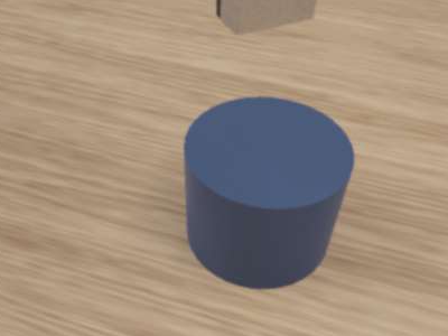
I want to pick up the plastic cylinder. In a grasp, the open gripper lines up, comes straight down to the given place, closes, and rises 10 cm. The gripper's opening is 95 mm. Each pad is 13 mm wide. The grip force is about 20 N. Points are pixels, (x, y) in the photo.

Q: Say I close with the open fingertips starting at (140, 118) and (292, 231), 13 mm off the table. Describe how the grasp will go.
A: A finger hits the plastic cylinder on the way in.
